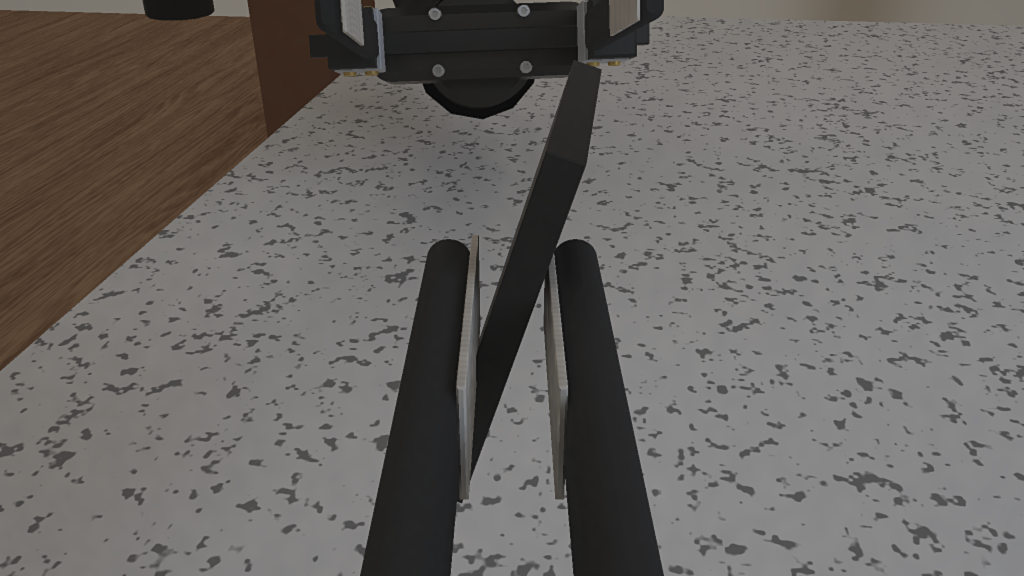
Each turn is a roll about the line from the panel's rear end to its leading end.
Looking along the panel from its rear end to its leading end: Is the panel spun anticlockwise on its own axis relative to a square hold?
no
